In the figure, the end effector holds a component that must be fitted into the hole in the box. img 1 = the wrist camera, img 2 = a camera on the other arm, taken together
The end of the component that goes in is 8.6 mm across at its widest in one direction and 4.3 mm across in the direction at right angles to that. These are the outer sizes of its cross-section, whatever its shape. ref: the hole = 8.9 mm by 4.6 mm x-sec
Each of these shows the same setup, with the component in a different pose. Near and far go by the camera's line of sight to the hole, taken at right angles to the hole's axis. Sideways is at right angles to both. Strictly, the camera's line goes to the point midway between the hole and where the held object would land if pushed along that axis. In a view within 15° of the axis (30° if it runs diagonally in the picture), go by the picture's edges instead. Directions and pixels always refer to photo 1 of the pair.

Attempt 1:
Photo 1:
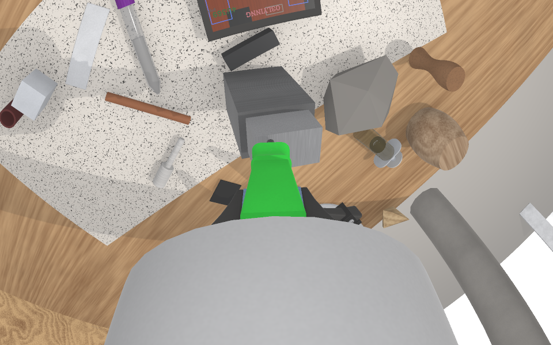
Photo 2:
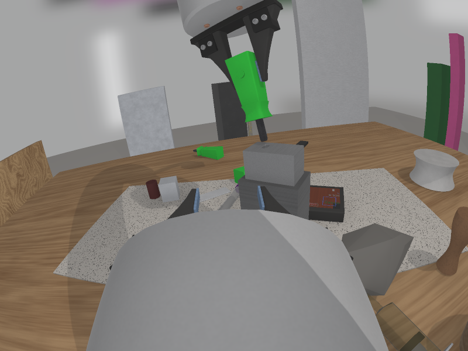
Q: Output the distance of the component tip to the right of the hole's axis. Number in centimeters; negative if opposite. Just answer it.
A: -0.11

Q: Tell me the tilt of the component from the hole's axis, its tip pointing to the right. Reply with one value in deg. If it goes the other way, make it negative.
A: 10

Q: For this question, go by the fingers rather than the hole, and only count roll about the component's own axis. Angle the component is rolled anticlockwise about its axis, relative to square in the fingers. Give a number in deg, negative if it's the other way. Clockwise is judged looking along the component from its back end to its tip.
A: 0

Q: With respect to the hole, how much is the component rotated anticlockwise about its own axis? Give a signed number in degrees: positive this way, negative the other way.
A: 0

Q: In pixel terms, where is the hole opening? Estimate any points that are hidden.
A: [275, 150]

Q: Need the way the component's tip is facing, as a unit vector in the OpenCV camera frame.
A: [-0.04, -0.53, 0.84]

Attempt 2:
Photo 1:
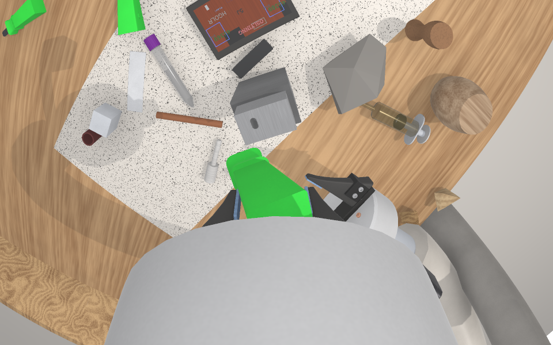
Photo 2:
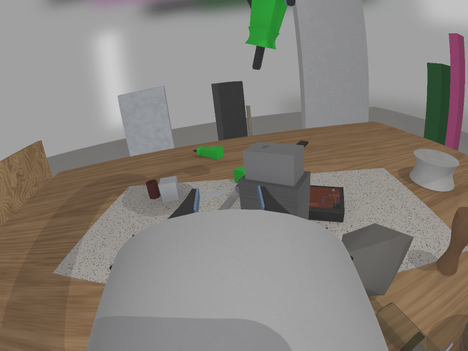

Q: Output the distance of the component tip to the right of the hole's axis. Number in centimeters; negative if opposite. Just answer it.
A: -0.57

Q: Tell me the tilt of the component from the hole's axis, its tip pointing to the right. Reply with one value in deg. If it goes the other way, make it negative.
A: -16

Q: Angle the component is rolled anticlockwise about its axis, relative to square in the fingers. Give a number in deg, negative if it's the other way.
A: 12

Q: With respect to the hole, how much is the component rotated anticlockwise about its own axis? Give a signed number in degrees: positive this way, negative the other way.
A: -5

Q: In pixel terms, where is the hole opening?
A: [254, 123]

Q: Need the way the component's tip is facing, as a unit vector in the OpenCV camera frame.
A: [-0.33, -0.38, 0.86]
